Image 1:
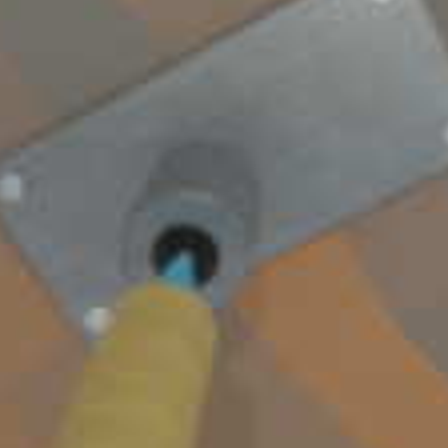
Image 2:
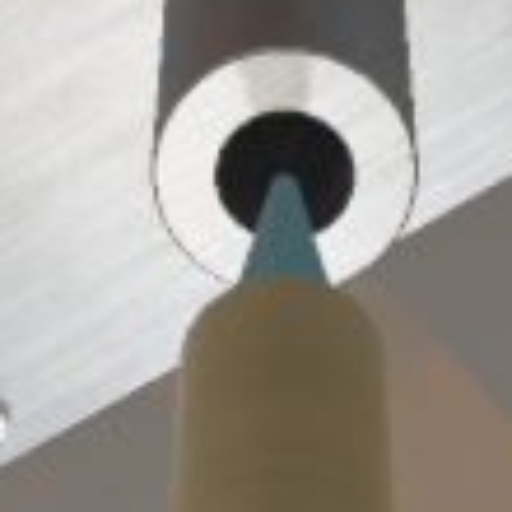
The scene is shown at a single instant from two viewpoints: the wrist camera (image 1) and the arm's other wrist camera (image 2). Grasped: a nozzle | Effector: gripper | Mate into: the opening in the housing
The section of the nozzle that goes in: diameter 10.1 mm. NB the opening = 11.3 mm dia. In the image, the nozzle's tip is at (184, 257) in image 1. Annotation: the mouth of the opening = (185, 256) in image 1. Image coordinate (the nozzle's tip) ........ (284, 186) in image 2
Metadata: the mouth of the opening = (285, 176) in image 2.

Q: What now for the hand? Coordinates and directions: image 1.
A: It's lined up and straight, so slide it straight in.
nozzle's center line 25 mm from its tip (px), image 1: (165, 321)
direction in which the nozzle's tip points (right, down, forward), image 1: [-0.01, -0.35, 0.94]
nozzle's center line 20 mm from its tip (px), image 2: (283, 310)
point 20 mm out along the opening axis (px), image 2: (285, 299)
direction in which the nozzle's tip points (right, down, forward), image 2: [0.00, -0.66, 0.75]
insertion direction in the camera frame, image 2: [0.00, -0.66, 0.75]
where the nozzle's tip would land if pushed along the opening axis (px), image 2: (284, 179)
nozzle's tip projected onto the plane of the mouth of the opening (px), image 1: (185, 255)
